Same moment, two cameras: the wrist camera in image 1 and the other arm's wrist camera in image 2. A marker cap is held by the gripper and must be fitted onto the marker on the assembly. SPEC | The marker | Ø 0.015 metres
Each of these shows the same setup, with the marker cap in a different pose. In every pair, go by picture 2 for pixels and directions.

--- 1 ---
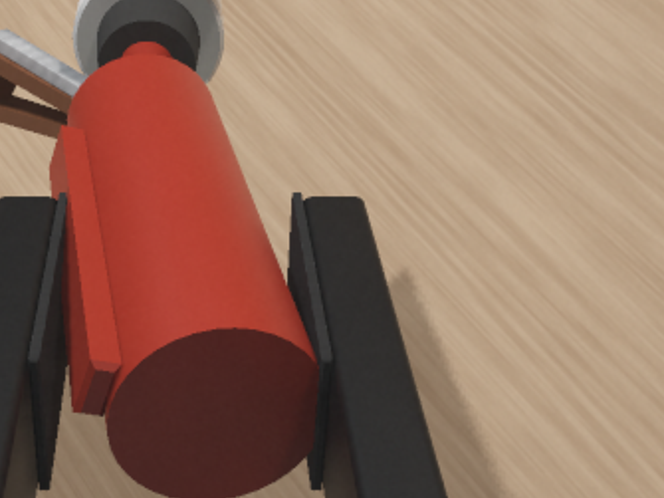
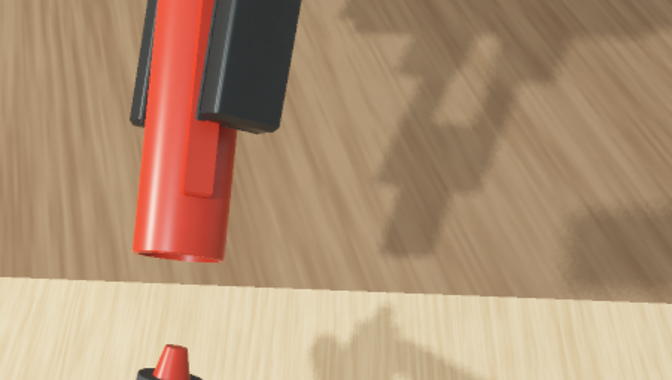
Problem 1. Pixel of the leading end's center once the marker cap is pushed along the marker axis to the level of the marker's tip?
(163, 346)
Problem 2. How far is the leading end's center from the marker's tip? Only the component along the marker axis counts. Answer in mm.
17.5 mm

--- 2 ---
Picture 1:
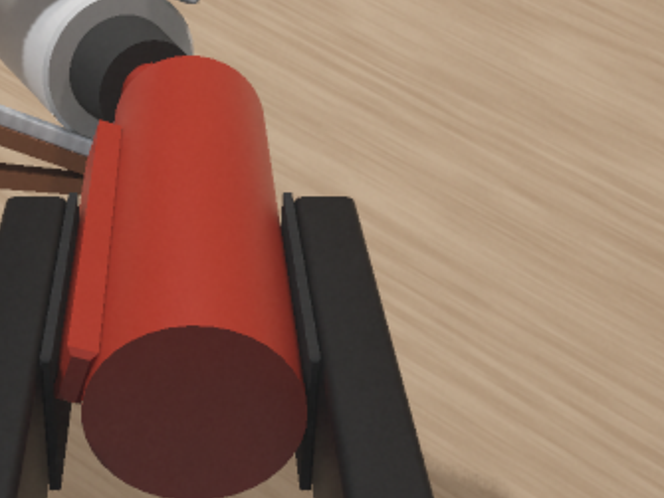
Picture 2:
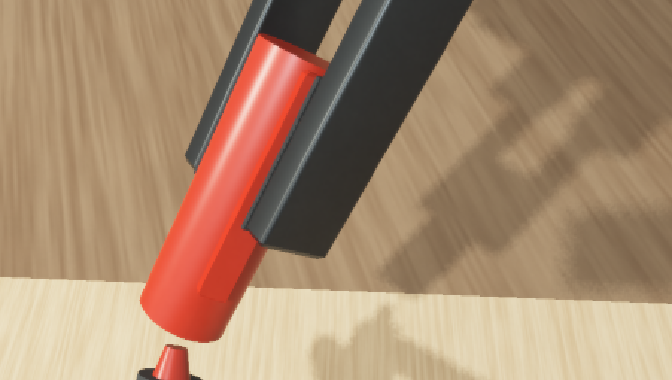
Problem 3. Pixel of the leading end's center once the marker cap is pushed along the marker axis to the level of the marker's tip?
(176, 347)
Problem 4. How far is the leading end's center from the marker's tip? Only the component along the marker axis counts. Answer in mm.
6.4 mm
